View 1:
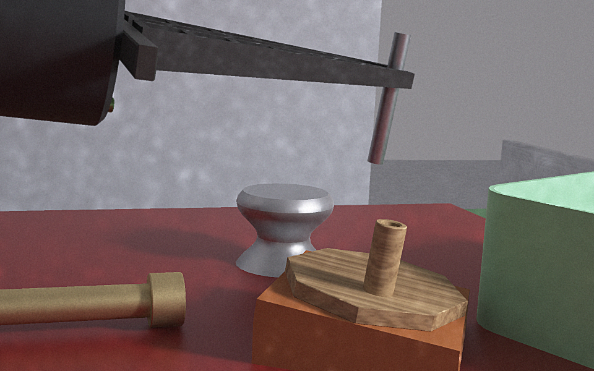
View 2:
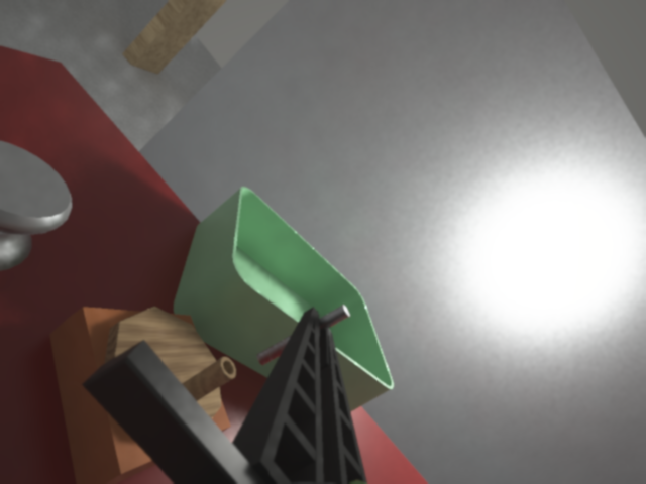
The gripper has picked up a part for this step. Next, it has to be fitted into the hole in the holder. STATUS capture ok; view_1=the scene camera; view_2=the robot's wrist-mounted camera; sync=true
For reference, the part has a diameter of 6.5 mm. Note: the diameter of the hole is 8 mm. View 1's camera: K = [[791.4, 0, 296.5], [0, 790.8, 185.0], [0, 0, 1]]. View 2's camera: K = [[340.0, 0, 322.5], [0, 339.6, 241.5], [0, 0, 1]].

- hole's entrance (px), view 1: [391, 223]
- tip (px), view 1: [375, 162]
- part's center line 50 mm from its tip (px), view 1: [402, 37]
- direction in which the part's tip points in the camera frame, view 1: [-0.18, 0.95, 0.25]
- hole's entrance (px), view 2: [228, 367]
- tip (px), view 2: [260, 359]
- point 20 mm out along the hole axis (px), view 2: [256, 349]
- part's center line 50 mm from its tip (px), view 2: [343, 311]
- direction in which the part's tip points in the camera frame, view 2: [-0.85, 0.52, 0.13]
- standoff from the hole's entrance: 25 mm
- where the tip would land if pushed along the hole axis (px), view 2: [222, 383]
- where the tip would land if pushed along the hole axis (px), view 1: [363, 221]
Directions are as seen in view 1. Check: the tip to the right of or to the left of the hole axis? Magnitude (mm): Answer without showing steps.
left, 11 mm
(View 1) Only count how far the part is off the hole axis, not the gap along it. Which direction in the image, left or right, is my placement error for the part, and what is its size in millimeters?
Left, 11 mm
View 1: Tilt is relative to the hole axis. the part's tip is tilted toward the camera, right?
no
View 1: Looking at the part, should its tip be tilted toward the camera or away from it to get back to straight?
toward
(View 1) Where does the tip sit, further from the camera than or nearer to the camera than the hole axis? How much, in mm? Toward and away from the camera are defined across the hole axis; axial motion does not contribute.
nearer, 7 mm
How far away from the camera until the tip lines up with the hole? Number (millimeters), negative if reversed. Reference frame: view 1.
7
